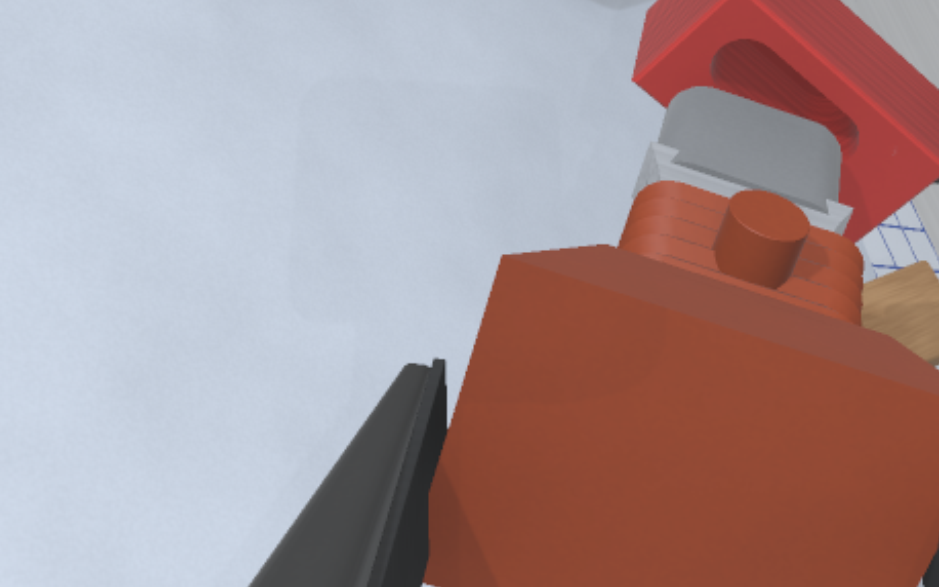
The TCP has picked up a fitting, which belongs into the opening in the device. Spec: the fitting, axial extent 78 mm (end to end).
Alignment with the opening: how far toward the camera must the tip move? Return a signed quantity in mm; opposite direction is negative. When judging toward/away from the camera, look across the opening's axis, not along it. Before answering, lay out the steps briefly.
Tip at [754, 132], opening at [785, 104]
Gap along the axis ≈ 5.0 mm
Pushed straight in, it lands at [756, 114]
Its miss has a component of 12.0 px away from the camera
Scale that way ≈ 5.91 px/mm
Offset = 12.0 / 5.91 = 2.0 mm
So: 2.0
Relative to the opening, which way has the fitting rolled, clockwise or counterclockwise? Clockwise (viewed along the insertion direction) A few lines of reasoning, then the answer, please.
Across its tip, its midline runs from [673, 105] to [834, 159]
Matched to the opening, that would run from [692, 77] to [814, 186]
So it's rolled about 26° counterclockwise
So: counterclockwise
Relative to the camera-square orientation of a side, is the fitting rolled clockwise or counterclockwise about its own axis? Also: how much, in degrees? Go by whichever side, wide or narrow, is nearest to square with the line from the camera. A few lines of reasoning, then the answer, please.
Across its tip, its midline runs from [673, 105] to [834, 159]
Square to the camera, that would run from [670, 118] to [838, 147]
So it's rolled about 10° clockwise
So: clockwise, 10°
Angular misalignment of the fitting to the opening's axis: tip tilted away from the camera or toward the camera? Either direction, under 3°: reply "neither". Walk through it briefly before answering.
If it were straight, the fitting would be seen about 33° from end-on
It's seen about 28° from end-on
Its back end leans 33 - 28 = 5° toward the camera, so its tip points away from the camera
So: away
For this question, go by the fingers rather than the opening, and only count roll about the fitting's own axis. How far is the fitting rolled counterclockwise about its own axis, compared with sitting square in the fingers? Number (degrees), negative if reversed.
-14
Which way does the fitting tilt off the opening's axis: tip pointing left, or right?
right
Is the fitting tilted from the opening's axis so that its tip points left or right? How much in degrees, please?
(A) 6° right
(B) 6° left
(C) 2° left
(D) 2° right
D
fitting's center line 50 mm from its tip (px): [718, 337]
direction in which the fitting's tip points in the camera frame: [0.07, -0.48, 0.87]
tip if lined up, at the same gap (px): [784, 122]
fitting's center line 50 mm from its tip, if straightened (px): [732, 364]
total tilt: 5°
